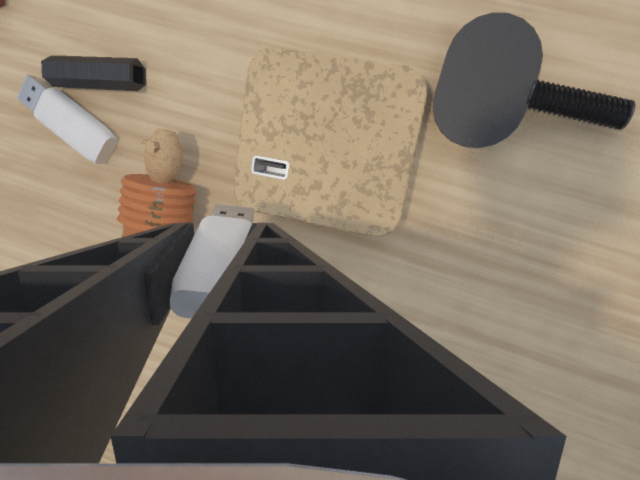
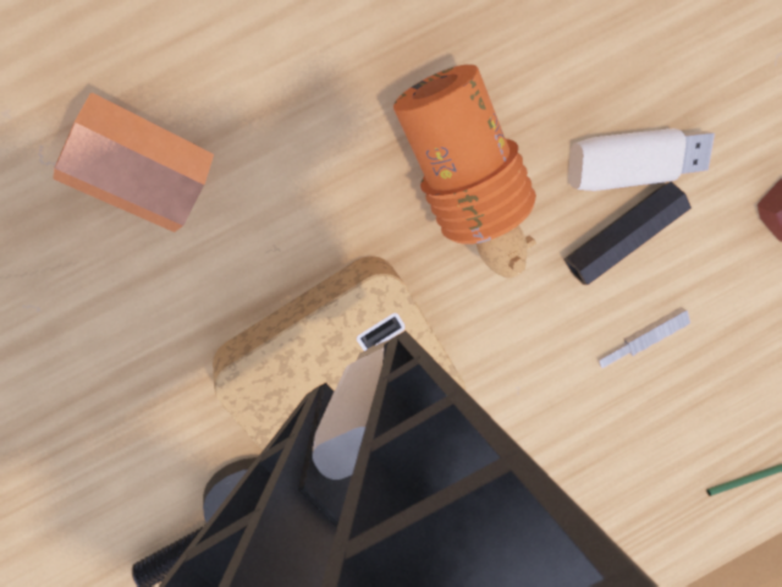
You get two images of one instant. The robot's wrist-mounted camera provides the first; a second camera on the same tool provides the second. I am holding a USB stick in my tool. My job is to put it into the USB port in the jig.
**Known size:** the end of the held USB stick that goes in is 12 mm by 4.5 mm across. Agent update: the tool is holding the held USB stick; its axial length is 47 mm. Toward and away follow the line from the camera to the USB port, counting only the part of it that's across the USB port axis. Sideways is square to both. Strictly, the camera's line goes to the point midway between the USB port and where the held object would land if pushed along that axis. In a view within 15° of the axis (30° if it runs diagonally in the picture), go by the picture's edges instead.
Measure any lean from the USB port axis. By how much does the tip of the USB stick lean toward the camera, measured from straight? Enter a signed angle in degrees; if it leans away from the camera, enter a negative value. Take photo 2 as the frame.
-16.0°
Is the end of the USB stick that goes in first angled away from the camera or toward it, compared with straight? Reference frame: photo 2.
away
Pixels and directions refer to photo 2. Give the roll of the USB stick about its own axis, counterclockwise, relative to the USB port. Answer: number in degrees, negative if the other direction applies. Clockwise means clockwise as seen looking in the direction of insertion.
0.2
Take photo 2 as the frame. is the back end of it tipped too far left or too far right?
left
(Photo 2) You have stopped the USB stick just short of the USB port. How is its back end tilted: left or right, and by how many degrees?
Left, 17.4°
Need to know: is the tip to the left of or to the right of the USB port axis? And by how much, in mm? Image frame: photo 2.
1.6 mm left
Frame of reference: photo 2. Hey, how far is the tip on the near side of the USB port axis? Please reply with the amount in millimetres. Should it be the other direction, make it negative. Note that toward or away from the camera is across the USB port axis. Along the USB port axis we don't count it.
12.9
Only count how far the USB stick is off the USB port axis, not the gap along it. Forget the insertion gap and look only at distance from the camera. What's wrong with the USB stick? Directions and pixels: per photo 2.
Too close to the camera.
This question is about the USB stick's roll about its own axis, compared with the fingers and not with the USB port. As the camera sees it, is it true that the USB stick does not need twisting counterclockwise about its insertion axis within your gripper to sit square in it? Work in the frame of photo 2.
No
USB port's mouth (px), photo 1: [269, 167]
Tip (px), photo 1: [234, 211]
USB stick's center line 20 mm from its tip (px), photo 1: [223, 244]
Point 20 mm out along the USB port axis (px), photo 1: [249, 169]
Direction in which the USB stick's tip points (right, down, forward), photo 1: [0.00, -0.50, 0.86]
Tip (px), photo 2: [383, 350]
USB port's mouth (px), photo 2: [381, 332]
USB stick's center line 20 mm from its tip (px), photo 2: [371, 386]
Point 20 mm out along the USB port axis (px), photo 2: [399, 367]
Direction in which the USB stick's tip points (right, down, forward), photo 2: [0.12, -0.31, 0.94]
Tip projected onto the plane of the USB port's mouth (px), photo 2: [358, 301]
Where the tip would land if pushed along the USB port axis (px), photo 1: [266, 202]
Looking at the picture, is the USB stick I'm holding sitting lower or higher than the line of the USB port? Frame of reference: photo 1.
lower
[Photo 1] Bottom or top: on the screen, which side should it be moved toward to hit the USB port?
top
